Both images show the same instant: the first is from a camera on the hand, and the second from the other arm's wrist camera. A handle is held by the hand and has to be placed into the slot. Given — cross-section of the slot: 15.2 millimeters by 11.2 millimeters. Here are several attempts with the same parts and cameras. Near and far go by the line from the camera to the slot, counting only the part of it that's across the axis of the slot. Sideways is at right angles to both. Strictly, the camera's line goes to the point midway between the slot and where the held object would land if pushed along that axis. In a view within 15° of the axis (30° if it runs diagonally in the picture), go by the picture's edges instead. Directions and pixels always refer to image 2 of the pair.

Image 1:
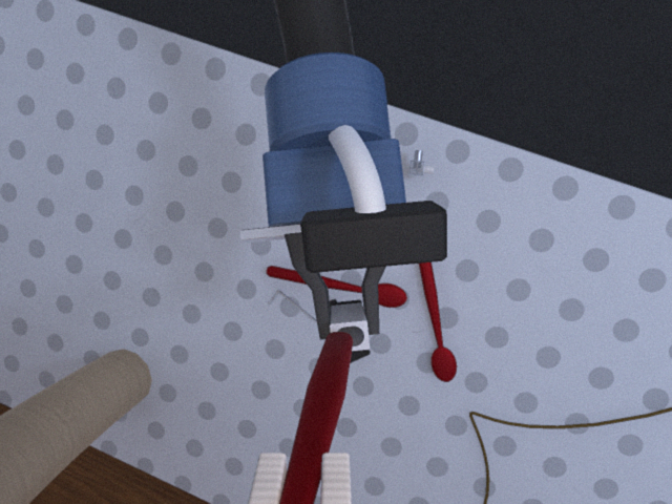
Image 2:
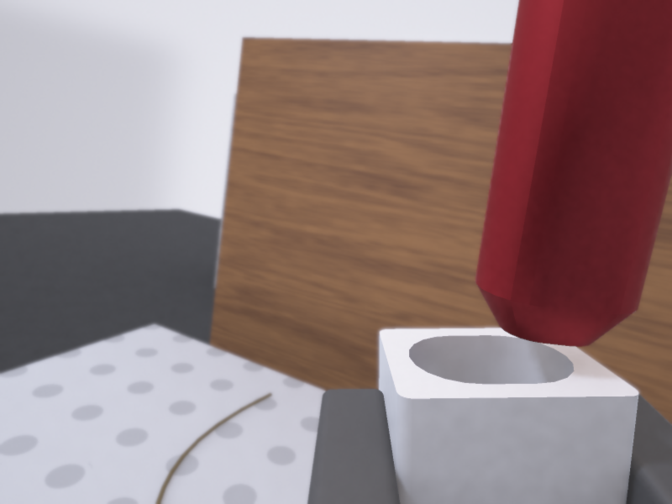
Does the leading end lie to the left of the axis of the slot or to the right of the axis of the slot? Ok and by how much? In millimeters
right, 4.8 mm
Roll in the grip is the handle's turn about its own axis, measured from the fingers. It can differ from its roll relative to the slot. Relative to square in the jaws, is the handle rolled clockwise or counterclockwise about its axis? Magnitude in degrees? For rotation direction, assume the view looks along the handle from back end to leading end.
clockwise, 0.1°
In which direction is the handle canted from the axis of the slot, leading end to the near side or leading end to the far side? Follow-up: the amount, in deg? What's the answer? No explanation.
far side, 1.5°

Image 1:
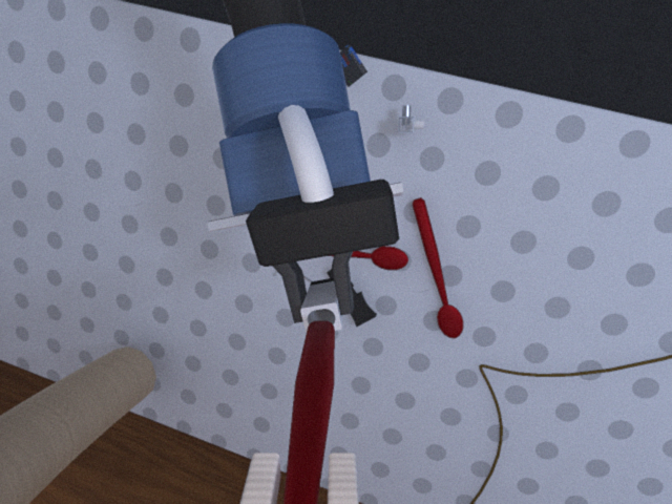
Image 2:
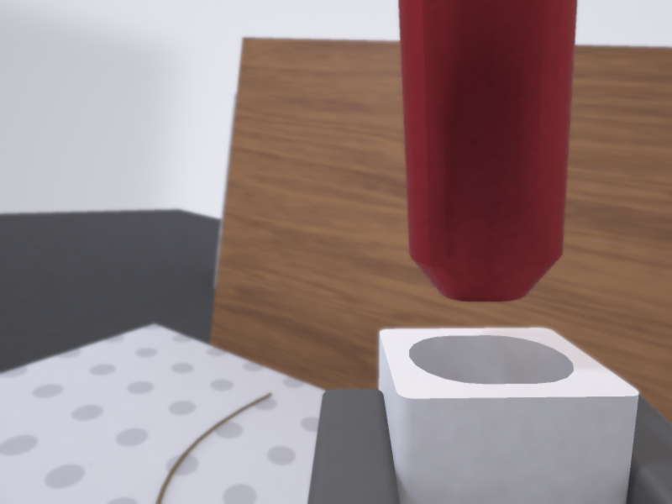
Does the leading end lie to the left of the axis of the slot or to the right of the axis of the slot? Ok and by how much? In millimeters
left, 0.8 mm
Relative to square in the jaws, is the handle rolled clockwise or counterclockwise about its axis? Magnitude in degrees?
0.0°
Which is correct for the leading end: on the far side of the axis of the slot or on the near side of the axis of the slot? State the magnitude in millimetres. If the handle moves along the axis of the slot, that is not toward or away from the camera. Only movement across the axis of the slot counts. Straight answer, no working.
far side, 1.8 mm
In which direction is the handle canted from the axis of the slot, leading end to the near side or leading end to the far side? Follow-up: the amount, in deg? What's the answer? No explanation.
far side, 7.7°

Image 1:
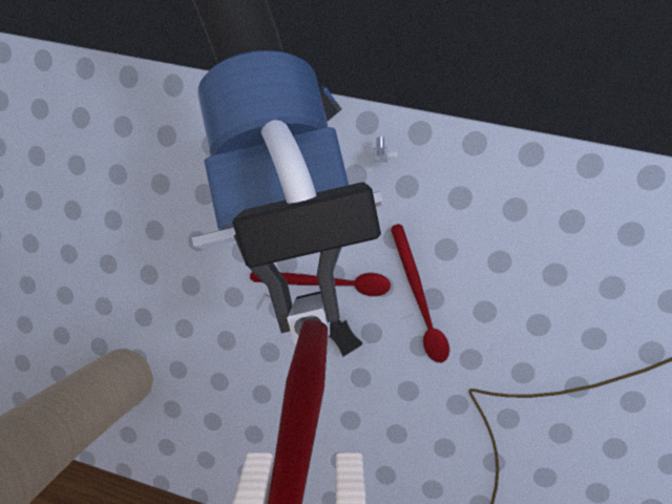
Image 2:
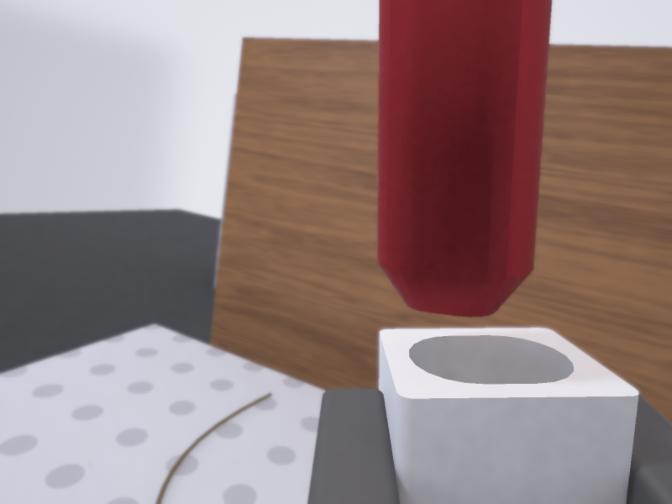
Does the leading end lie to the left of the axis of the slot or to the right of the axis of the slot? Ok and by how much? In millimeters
left, 3.7 mm
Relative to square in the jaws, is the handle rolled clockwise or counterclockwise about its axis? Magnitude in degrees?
clockwise, 11.0°
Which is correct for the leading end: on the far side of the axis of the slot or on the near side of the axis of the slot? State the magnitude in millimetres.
near side, 1.5 mm
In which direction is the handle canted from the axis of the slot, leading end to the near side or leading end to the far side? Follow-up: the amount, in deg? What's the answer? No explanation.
0.0°

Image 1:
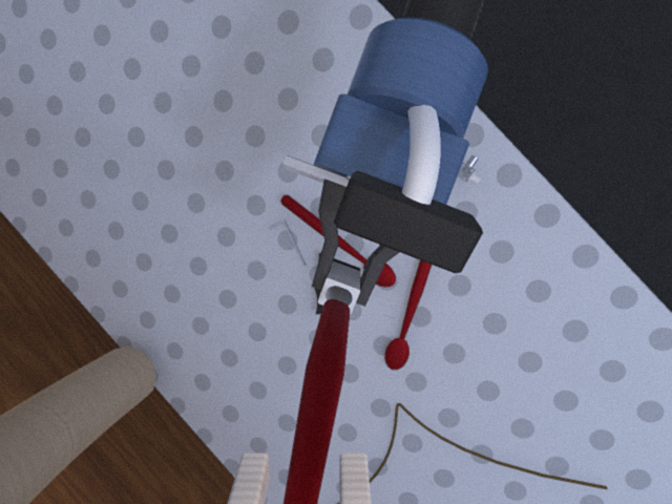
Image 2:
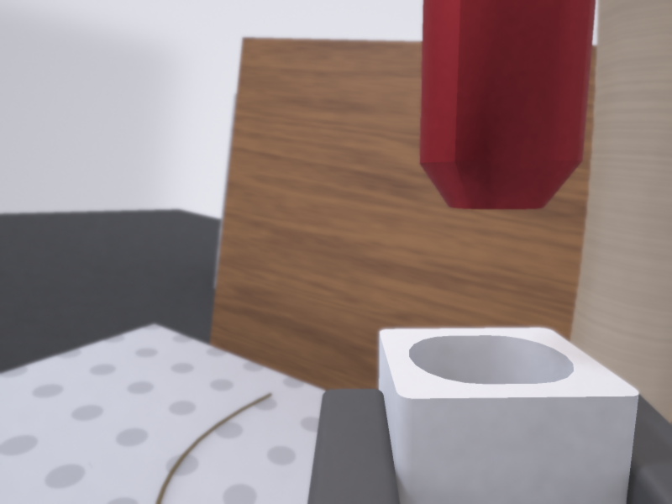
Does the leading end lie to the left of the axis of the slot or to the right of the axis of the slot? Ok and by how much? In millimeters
left, 0.1 mm
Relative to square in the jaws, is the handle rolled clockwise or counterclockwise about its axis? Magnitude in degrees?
clockwise, 20.0°
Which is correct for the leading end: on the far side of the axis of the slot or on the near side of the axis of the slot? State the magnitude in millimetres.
far side, 0.1 mm
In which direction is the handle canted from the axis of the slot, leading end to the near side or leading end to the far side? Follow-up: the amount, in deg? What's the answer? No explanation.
0.0°
